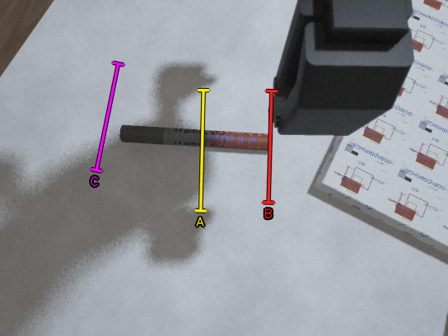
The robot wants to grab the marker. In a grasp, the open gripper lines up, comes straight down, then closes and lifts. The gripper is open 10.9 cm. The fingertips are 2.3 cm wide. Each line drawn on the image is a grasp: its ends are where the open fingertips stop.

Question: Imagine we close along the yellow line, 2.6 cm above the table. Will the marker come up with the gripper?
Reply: No.
